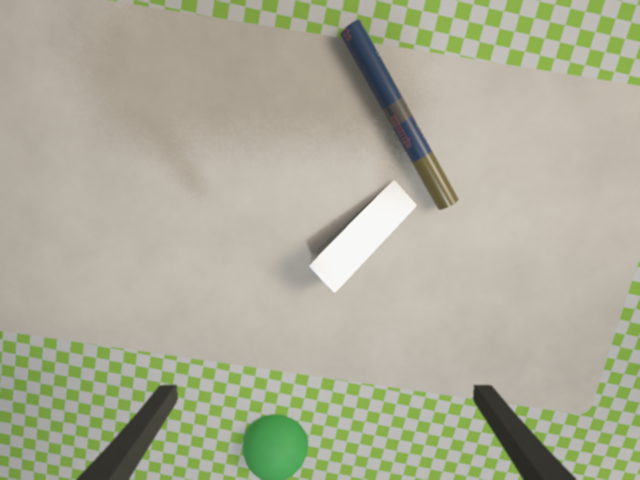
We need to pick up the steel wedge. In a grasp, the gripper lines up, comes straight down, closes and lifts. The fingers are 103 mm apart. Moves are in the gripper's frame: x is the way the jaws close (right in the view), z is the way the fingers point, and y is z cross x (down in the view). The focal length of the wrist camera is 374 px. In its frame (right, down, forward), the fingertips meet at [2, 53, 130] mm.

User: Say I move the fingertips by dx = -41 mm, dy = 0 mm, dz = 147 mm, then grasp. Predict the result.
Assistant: A finger hits the steel wedge on the way in.

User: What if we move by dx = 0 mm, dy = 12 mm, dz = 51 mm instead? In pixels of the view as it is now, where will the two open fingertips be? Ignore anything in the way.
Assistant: [219, 353] and [430, 353]

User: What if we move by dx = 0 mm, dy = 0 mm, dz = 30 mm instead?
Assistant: [204, 350] and [445, 350]

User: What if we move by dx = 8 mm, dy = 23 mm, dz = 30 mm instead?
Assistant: [225, 398] and [459, 398]

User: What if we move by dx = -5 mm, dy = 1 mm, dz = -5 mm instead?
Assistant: [157, 402] and [463, 402]
